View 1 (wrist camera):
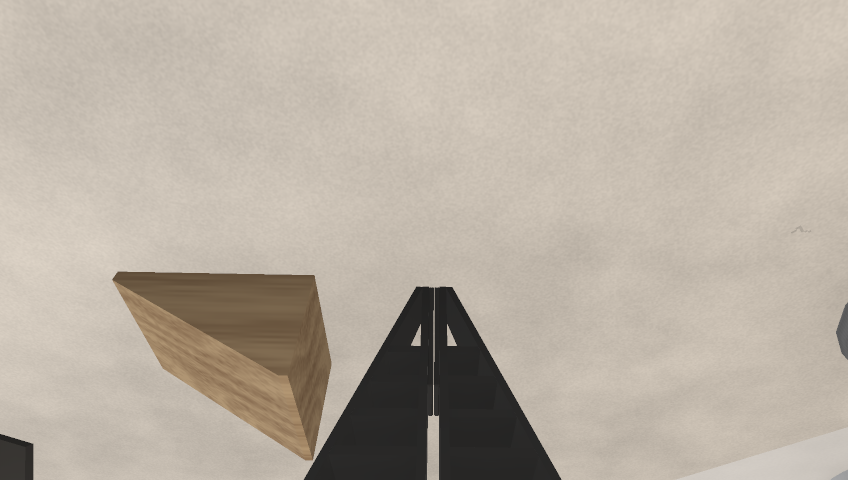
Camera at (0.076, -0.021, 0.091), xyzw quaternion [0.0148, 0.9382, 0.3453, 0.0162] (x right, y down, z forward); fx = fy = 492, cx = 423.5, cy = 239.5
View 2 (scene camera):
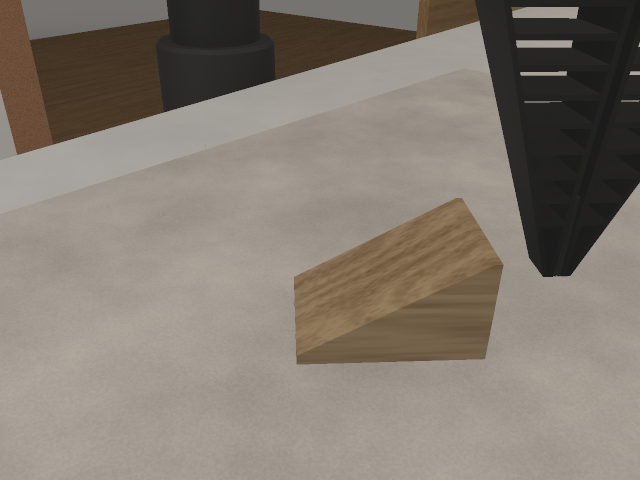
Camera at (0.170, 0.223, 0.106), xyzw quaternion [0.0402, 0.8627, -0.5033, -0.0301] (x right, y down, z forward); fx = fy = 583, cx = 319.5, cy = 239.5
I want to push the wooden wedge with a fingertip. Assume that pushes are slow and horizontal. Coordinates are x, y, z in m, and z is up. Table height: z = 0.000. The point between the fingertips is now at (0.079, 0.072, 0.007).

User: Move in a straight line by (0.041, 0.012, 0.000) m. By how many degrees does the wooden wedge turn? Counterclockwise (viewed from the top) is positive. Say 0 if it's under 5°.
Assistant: 0

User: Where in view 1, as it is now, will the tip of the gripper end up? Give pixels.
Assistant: (282, 335)

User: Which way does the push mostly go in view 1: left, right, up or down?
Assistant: left
